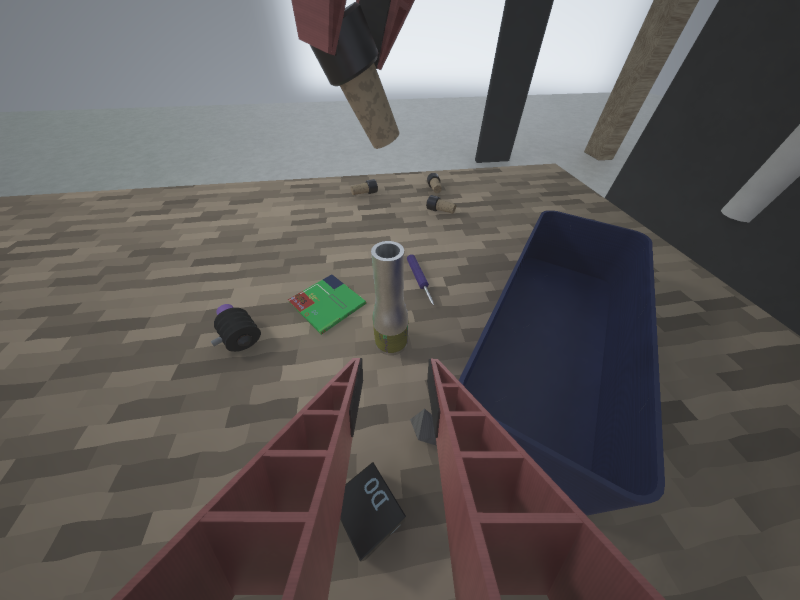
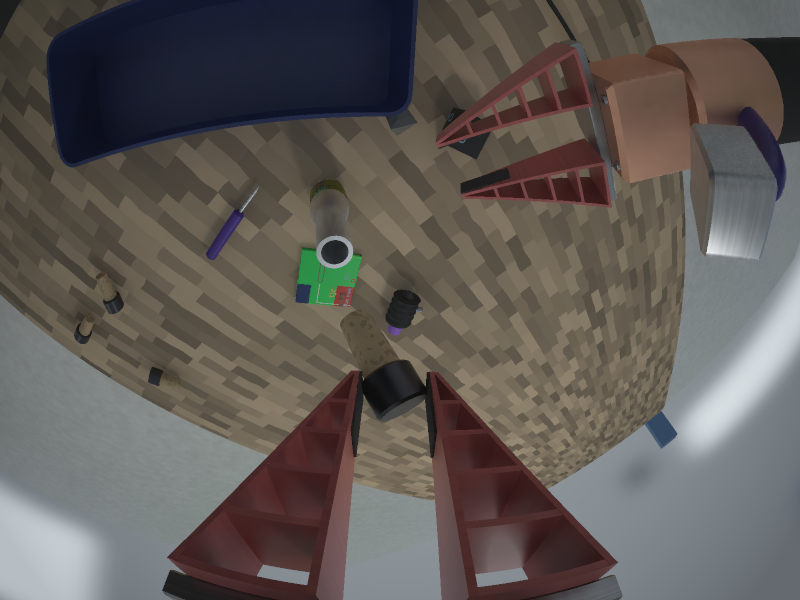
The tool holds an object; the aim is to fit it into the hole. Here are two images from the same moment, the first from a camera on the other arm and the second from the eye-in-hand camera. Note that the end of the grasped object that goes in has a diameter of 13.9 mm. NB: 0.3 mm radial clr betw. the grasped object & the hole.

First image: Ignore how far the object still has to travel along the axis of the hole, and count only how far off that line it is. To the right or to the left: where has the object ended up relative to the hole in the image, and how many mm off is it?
To the right, 1.3 mm
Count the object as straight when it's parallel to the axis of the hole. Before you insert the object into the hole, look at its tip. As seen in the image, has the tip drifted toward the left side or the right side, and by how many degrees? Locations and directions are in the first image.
The right side, 25 degrees
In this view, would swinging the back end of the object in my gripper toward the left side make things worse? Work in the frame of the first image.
Yes
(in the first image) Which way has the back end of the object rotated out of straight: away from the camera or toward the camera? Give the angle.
Toward the camera, 5°
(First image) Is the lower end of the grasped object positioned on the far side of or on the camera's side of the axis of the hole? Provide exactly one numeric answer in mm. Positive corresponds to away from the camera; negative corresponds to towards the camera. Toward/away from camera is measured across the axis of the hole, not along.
-5.2
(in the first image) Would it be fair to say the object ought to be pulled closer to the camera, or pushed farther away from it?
pushed
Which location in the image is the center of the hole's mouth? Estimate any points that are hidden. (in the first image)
[387, 250]
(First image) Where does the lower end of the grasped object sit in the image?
[386, 139]
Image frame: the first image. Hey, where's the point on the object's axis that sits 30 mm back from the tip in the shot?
[346, 51]
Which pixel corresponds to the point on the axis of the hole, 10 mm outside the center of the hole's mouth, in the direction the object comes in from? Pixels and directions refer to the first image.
[387, 236]
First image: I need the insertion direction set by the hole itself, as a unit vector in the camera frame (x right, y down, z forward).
[0.00, 0.68, 0.73]
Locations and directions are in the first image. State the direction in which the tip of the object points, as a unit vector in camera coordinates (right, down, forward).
[0.41, 0.55, 0.73]
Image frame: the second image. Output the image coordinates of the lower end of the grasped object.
[354, 319]
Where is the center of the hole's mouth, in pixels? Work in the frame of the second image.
[334, 252]
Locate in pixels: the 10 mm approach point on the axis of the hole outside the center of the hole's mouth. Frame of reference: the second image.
[336, 261]
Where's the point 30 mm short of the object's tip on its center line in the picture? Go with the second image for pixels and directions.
[392, 387]
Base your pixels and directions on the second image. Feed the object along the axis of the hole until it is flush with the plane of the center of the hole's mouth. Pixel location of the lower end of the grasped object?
[341, 245]
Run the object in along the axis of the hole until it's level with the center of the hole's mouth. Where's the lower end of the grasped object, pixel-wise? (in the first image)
[390, 255]
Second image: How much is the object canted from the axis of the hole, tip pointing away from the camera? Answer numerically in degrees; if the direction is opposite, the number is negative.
-20
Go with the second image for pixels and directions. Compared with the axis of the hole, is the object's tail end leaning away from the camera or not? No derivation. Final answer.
Yes
